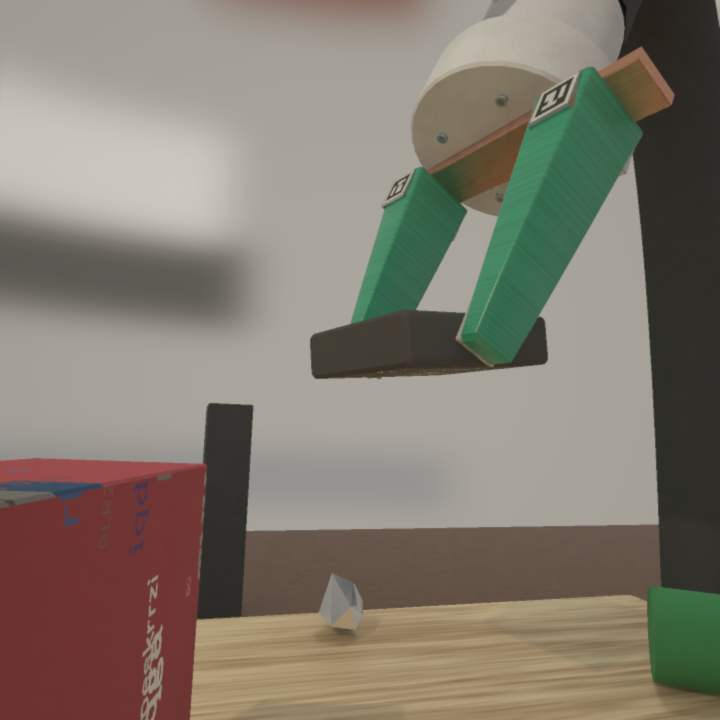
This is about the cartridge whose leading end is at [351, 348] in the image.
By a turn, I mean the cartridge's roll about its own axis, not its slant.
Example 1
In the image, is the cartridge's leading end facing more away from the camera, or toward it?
Toward
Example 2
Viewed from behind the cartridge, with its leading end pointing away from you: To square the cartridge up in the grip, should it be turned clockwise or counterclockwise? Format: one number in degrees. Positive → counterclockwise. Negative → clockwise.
0
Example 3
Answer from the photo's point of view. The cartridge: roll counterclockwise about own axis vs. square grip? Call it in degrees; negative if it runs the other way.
0
